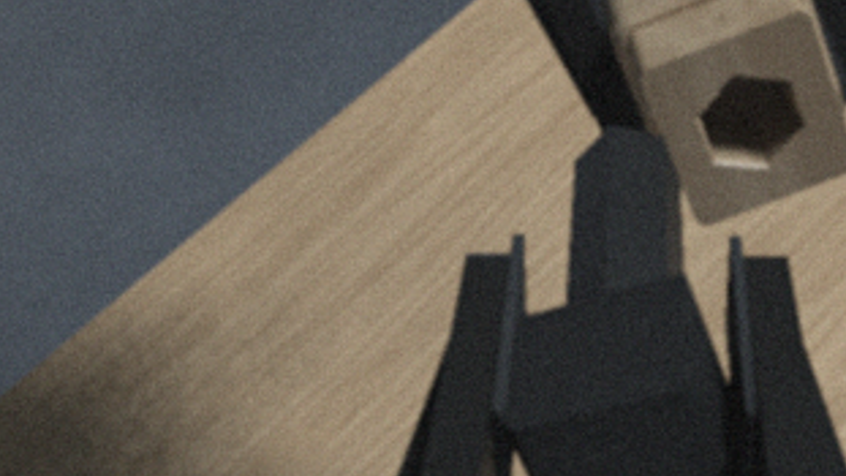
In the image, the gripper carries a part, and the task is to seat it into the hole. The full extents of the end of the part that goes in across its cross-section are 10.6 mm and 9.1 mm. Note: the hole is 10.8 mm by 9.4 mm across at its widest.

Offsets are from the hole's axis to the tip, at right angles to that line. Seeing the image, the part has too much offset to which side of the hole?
The left
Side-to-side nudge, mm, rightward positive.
13 mm
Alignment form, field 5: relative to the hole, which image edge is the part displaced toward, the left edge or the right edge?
Left edge
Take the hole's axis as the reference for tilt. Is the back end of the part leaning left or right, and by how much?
Left, 8°
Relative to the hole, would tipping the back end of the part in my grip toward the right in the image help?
Yes
